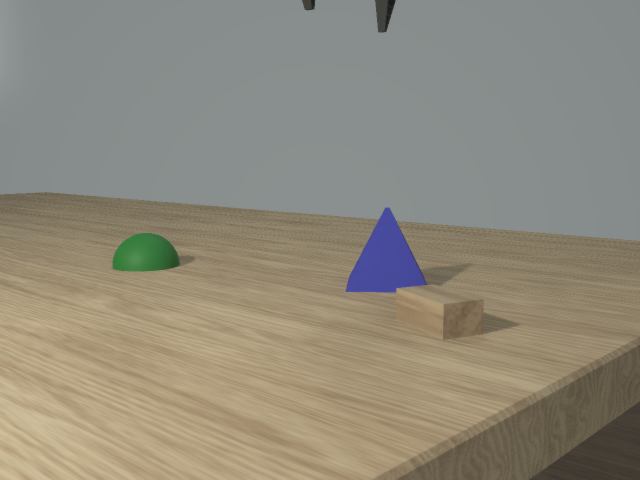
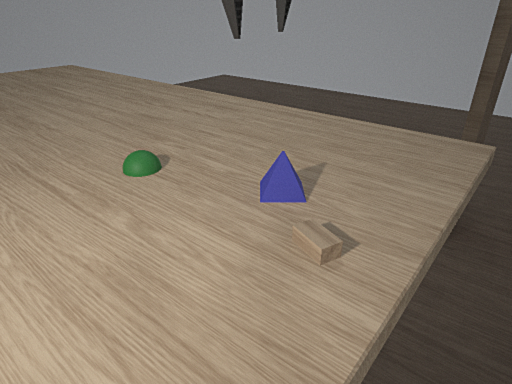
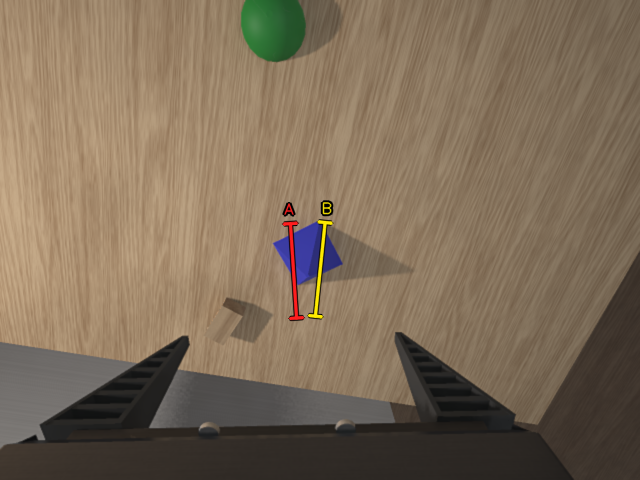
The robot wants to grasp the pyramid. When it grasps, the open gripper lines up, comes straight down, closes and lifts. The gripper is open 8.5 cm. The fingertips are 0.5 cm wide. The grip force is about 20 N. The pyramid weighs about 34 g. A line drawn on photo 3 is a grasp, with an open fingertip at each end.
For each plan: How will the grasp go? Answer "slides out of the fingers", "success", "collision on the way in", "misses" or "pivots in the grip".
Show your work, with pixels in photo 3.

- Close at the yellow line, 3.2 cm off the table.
Open fingertips: (315, 316) and (325, 222)
Way in: clear.
The fingers overlap it by 0.4 cm from their tips.
They meet a corner or a slope.
That's too steep for friction to hold.
Answer: slides out of the fingers
